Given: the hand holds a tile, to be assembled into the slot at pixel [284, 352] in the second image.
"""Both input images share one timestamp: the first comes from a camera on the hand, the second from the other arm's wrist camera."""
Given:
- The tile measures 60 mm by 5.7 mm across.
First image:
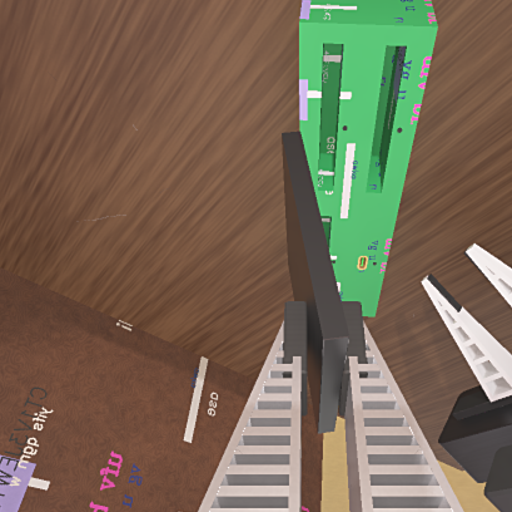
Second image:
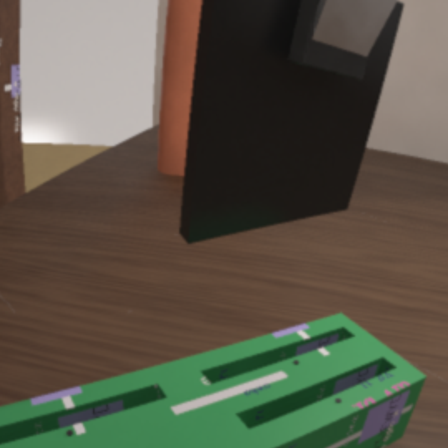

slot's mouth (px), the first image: (329, 127)
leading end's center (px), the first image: (293, 207)
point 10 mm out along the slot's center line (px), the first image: (328, 141)
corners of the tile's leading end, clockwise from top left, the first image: (281, 132), (300, 130), (302, 262), (288, 264)
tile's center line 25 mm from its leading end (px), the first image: (304, 262)
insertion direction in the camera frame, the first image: [0.05, -0.82, 0.58]
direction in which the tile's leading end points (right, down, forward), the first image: [-0.15, -0.84, 0.52]
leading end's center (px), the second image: (271, 220)
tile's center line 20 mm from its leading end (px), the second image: (283, 162)
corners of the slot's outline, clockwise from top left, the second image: (199, 371), (343, 326), (355, 336), (210, 384)
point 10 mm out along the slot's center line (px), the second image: (289, 328)
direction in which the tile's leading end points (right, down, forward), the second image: [-0.13, 0.74, 0.66]
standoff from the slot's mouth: 44.0 mm
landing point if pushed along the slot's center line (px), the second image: (256, 338)
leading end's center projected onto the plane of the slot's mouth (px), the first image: (300, 135)

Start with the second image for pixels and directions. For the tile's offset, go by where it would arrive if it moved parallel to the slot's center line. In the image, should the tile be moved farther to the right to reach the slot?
Yes

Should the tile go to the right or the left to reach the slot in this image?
The right

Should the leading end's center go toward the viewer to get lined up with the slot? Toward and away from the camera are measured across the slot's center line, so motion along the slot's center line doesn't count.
yes

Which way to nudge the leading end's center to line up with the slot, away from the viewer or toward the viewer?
toward

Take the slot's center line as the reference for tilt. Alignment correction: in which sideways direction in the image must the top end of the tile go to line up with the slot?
Left

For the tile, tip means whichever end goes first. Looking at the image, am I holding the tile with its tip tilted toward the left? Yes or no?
Yes

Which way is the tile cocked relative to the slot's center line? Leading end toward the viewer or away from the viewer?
away
